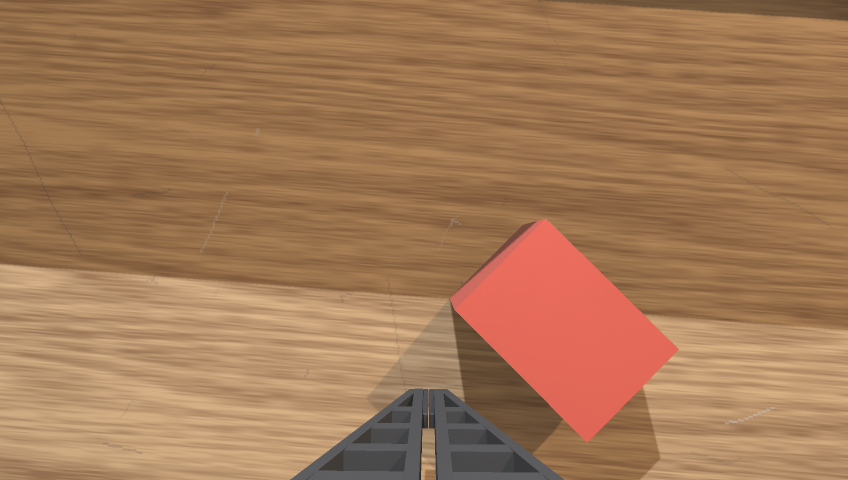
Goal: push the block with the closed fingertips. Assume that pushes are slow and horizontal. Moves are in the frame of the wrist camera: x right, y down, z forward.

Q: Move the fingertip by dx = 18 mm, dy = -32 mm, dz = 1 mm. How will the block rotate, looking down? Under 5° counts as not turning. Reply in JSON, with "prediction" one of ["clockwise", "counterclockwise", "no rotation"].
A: {"prediction": "clockwise"}

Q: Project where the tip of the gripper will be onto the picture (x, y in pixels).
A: (485, 293)

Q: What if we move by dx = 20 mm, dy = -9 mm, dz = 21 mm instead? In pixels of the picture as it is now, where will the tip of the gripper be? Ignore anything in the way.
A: (482, 347)

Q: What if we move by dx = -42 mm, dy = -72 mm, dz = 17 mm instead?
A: (310, 176)

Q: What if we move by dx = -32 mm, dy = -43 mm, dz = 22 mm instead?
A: (340, 257)
